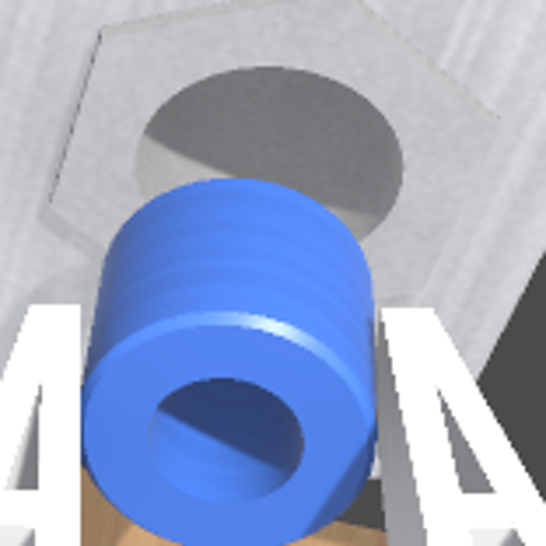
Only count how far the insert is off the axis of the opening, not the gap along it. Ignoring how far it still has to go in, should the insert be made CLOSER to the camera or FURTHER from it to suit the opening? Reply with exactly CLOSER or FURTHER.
CLOSER

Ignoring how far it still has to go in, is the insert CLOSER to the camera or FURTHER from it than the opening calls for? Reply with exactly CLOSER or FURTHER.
FURTHER

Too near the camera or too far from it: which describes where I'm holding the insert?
Too far from it.

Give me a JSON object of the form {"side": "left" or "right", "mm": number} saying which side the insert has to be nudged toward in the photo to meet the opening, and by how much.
{"side": "right", "mm": 2.0}

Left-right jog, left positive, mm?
-2.0 mm

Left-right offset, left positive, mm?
2.0 mm

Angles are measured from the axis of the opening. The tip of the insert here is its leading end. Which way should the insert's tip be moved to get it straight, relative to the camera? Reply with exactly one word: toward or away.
toward

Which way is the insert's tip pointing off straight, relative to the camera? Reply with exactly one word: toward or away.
away

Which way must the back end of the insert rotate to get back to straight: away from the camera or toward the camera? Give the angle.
Away from the camera, 11°
